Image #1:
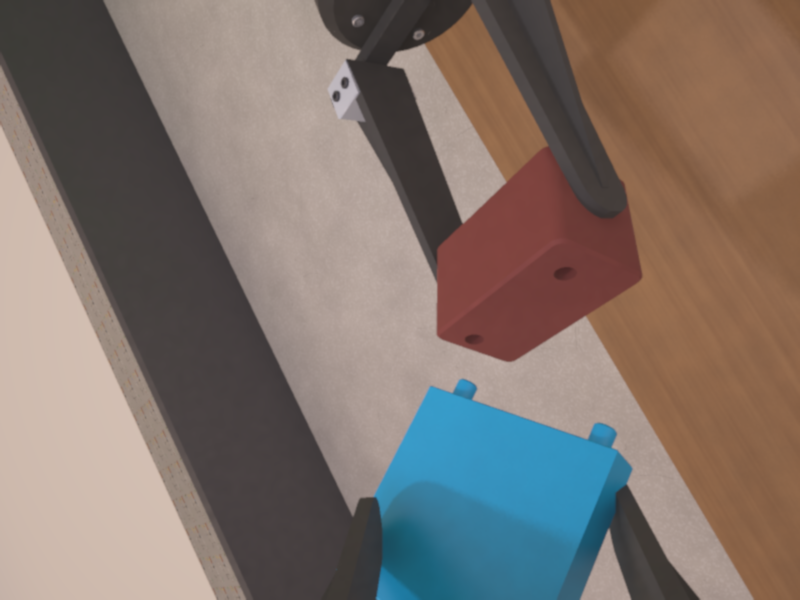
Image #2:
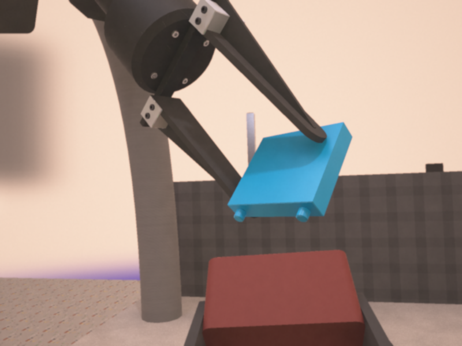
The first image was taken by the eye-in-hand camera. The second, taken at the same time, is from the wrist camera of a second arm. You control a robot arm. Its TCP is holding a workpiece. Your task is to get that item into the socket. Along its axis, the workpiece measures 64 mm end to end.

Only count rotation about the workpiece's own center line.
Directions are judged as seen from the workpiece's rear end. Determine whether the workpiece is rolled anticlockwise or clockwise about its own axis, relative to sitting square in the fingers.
Anticlockwise
